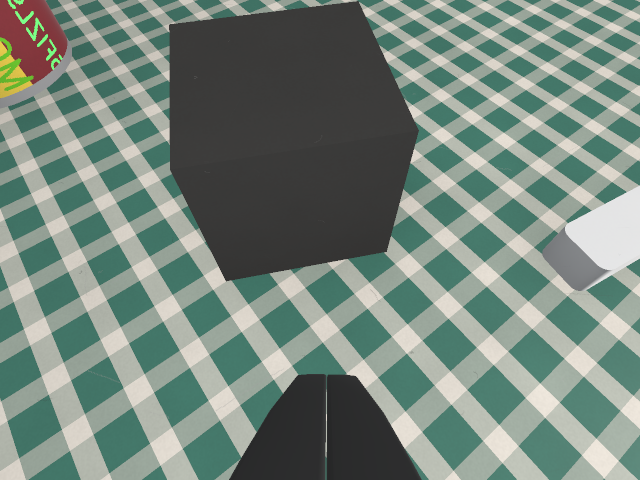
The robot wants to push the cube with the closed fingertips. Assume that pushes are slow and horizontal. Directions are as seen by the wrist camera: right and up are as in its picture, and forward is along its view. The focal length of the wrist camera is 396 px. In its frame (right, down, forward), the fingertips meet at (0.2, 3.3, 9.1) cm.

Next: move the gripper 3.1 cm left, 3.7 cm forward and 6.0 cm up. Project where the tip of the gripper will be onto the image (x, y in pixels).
(229, 156)

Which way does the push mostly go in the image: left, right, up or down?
up

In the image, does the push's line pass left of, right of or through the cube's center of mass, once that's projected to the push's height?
Left of it

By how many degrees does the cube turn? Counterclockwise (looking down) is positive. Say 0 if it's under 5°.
-27

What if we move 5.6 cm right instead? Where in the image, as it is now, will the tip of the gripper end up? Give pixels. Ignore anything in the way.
(569, 382)

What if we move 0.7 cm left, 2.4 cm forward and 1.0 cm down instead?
(302, 387)

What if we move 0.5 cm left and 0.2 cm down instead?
(305, 391)

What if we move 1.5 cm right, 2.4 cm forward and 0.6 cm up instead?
(375, 330)

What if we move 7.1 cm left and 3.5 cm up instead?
(20, 232)
